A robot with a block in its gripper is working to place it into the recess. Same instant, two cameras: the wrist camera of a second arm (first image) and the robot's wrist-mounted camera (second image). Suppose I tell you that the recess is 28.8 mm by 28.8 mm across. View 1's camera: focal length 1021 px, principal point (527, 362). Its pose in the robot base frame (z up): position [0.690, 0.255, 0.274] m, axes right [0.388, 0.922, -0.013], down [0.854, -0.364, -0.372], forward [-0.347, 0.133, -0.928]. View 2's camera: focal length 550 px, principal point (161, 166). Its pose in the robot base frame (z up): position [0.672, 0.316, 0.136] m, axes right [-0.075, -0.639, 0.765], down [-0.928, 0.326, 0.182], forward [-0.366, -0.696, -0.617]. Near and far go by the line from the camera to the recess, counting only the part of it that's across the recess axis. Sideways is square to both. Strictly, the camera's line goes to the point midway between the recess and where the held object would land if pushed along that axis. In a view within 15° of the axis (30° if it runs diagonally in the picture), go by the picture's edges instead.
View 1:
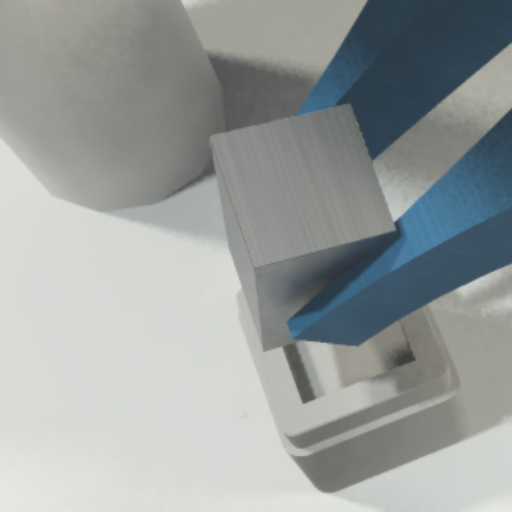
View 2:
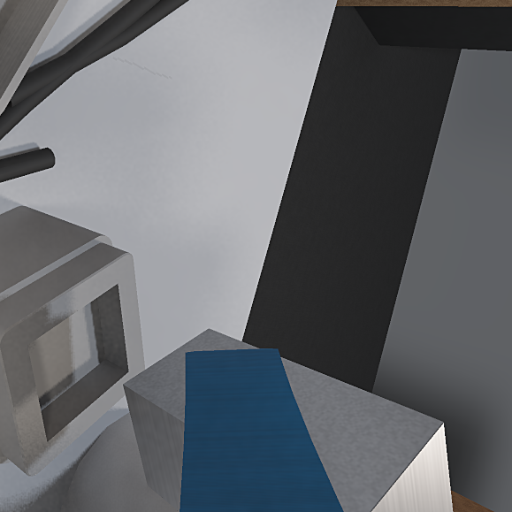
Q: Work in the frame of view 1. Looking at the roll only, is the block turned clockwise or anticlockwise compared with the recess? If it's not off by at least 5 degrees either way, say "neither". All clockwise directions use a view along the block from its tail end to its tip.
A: neither
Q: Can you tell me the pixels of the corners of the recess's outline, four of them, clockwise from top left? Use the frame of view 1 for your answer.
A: (266, 303), (375, 262), (415, 360), (302, 404)
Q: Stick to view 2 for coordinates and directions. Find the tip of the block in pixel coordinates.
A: (179, 403)
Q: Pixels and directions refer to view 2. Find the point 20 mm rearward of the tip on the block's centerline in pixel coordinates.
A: (245, 443)
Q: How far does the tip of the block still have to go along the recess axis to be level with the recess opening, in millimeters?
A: 27.4 mm
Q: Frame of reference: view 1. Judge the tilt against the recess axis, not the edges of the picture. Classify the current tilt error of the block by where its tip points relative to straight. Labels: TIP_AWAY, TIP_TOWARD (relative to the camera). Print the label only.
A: TIP_AWAY
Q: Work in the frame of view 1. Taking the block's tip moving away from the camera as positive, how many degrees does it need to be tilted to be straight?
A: -12°
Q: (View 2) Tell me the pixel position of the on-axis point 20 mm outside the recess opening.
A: (143, 395)
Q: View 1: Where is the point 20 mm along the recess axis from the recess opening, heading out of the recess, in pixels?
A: (324, 296)
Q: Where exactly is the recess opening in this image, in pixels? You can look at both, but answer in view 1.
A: (340, 331)
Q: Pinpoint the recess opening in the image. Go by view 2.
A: (83, 360)
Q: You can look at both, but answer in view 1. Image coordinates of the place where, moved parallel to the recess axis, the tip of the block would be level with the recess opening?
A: (326, 333)
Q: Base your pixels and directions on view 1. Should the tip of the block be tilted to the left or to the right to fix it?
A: The tip should be tilted to the right.
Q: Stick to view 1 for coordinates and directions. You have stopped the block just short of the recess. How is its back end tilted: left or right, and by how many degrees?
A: Right, 9°
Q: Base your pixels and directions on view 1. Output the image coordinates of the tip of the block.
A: (301, 283)
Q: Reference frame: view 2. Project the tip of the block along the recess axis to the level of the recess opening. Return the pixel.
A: (93, 355)
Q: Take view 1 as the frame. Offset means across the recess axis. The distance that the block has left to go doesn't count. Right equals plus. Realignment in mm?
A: 3.3 mm
